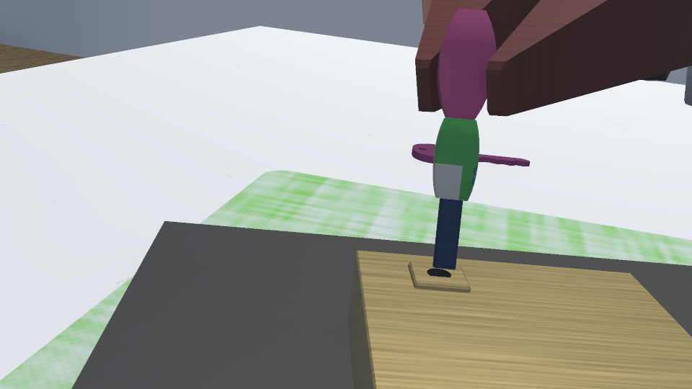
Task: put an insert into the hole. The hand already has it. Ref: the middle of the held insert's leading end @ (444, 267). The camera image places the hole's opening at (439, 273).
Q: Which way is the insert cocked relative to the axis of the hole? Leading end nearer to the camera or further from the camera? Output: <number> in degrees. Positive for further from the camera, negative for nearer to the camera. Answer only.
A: -16
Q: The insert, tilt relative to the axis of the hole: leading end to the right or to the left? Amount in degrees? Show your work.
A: Leading end at (444, 267)
50 mm back along its center line: (471, 13)
If it were straight, that would be at (486, 8)
The difference has a component of 14.6 px to the left
At about 5.46 px/mm, that's 14.6 / 5.46 = 2.7 mm
Its back end leans asin(2.7 / 50) = 3° that way, so its leading end points to the right
=> 3° right
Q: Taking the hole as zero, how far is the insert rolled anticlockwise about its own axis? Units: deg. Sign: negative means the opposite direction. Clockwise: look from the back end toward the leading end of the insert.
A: -7
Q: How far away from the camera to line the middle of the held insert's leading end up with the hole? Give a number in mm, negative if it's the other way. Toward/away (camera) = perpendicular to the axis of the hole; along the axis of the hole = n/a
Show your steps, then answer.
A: Leading end at (444, 267), hole at (439, 273)
Gap along the axis ≈ 2.9 mm
Pushed straight in, it lands at (441, 281)
Its miss has a component of 6.9 px nearer to the camera
Scale that way ≈ 2.02 px/mm
Offset = 6.9 / 2.02 = 3.4 mm
=> 3.4
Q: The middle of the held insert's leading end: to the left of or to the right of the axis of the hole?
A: Right
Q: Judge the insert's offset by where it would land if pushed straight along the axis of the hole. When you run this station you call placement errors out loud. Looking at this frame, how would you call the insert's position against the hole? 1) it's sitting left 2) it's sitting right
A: 2
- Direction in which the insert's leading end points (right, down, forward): [-0.10, 0.99, 0.04]
